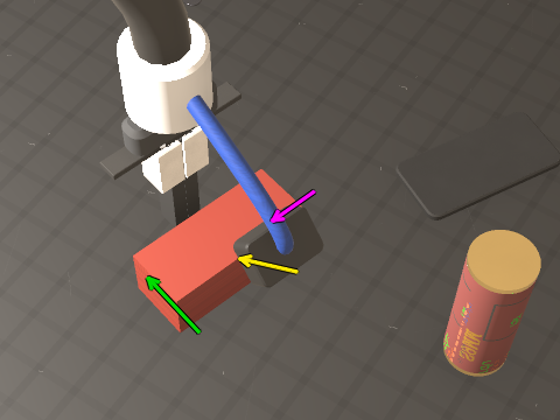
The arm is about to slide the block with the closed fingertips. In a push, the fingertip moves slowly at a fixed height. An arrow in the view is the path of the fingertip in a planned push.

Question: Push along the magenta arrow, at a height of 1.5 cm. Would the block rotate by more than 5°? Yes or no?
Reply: No
